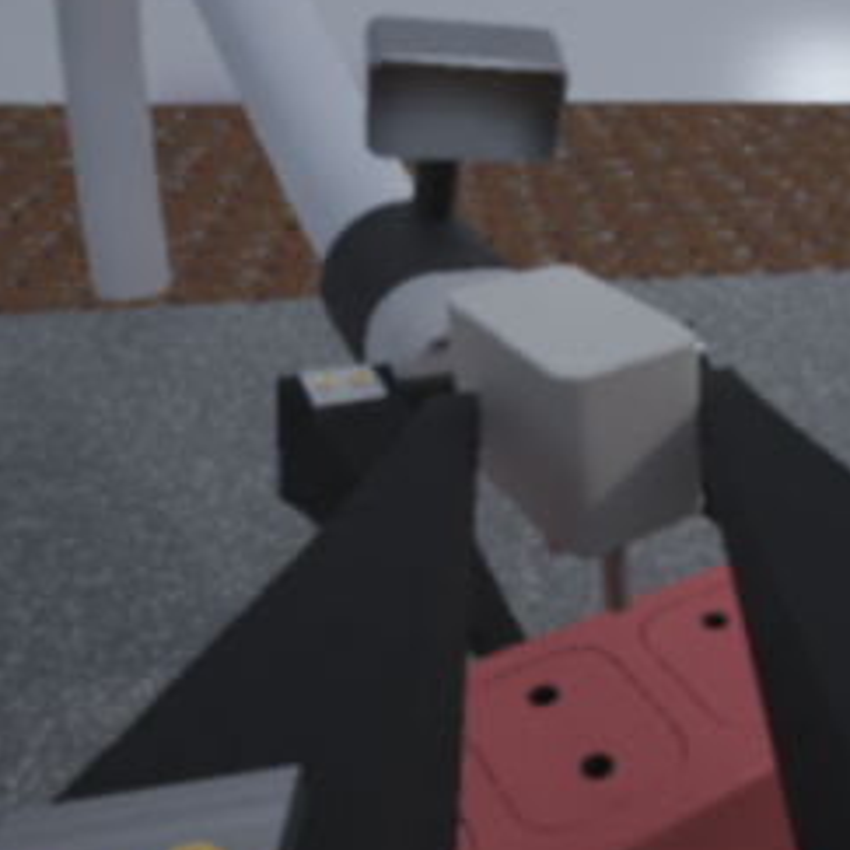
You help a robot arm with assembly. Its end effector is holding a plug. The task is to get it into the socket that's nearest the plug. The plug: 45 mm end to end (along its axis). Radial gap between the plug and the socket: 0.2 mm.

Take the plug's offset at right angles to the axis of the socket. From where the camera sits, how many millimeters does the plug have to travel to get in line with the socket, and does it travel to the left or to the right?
3 mm, to the left
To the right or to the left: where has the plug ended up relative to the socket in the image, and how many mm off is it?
To the right, 3 mm
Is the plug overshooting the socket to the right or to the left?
right
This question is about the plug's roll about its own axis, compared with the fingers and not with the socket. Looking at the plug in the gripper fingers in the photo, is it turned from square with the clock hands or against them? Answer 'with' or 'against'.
against
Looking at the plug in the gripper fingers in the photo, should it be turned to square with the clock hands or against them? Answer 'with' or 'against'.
with
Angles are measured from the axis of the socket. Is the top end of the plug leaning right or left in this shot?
Left.
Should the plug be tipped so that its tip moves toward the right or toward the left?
Its tip should move toward the left.
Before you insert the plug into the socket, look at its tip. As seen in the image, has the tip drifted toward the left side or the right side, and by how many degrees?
The right side, 3 degrees
